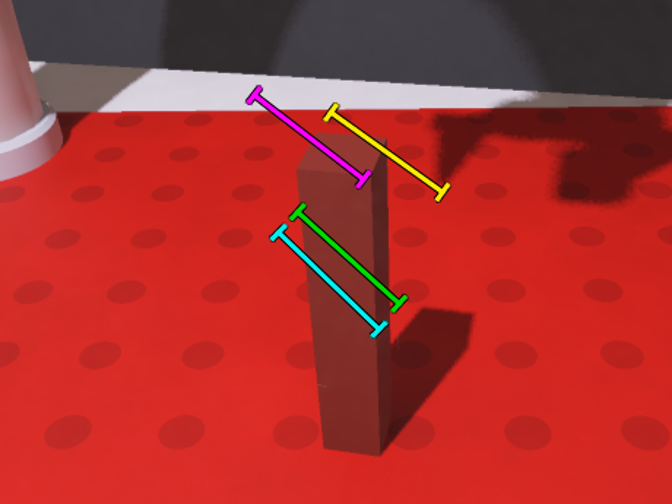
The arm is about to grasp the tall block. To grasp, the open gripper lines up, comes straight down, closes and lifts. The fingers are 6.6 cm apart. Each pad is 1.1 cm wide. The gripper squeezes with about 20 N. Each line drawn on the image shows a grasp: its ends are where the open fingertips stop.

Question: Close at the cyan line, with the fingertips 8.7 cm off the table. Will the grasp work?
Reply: No
